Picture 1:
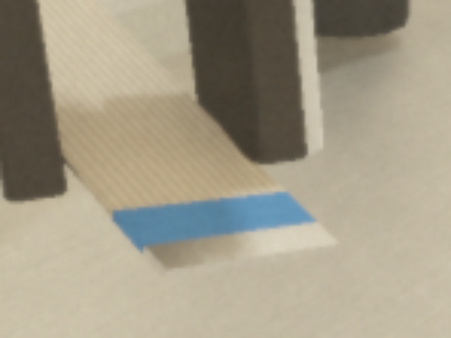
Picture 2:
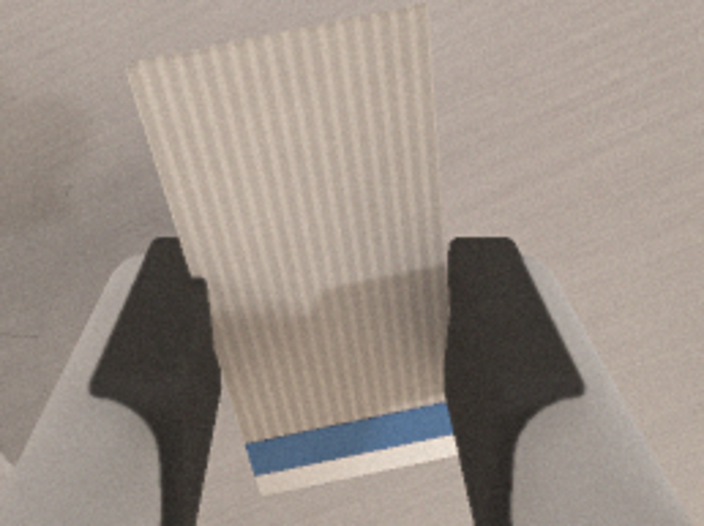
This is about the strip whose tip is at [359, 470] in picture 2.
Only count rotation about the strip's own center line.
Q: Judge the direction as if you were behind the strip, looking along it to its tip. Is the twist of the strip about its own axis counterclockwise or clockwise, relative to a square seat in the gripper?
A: Counterclockwise
